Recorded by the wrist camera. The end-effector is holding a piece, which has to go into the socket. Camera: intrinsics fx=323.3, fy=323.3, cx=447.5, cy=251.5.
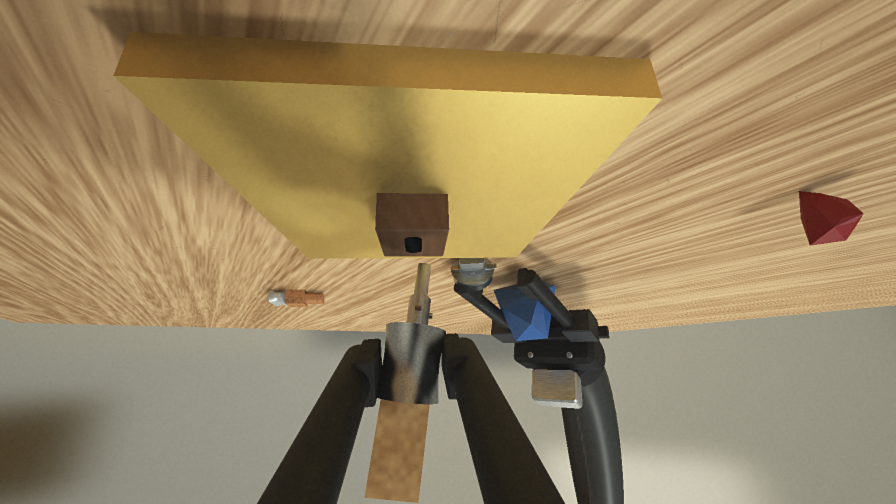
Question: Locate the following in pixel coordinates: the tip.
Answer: (424, 269)

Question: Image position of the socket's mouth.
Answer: (413, 245)

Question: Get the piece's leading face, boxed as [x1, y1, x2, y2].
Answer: [418, 262, 430, 275]

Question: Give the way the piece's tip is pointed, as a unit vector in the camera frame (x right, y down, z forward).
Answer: [0.11, -0.93, 0.36]

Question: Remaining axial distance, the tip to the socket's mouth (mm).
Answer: 10.0 mm

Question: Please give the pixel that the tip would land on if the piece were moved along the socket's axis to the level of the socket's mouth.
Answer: (424, 243)

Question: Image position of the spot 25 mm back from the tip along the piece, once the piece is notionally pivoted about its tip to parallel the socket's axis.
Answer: (425, 341)

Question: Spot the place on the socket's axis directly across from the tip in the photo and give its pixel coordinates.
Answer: (413, 271)

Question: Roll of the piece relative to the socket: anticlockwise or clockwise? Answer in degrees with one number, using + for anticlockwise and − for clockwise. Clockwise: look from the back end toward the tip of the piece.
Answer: 0

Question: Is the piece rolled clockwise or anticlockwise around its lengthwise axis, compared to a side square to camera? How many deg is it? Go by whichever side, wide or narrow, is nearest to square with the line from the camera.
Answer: 1 degree anticlockwise

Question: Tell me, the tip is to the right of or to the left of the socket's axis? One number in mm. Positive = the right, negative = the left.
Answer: 4.0

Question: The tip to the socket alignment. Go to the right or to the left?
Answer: left

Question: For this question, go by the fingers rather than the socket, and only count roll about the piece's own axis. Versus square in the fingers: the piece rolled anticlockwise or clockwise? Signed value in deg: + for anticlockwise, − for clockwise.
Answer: 0

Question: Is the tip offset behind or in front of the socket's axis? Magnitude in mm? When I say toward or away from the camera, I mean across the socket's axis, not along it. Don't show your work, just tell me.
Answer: 1.8 mm in front

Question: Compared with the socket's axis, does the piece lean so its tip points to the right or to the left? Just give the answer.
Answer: right

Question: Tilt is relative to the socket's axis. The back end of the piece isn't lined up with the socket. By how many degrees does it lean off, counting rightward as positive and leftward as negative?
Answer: -8°
